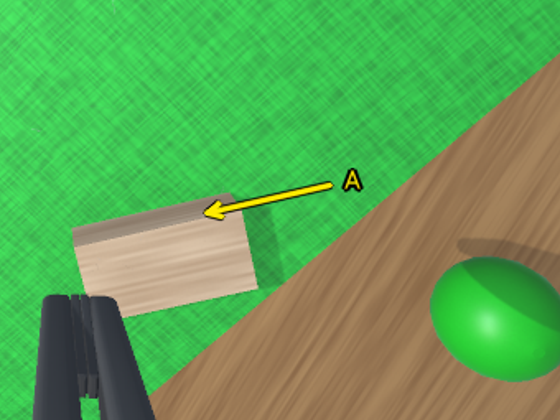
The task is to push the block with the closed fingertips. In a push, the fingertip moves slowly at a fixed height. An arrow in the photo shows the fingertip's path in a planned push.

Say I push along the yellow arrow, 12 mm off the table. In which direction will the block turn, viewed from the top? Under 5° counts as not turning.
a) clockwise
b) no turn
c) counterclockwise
c
